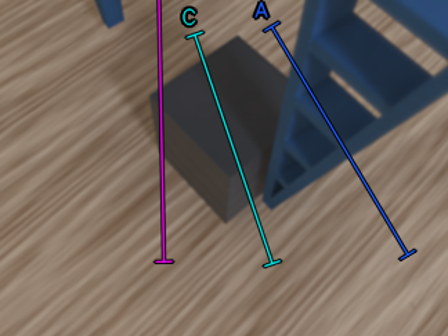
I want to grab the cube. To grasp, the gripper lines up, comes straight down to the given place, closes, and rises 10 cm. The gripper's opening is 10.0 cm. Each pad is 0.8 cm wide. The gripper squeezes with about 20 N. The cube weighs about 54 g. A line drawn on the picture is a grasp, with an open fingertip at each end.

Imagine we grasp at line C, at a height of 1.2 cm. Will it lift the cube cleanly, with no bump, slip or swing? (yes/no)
yes
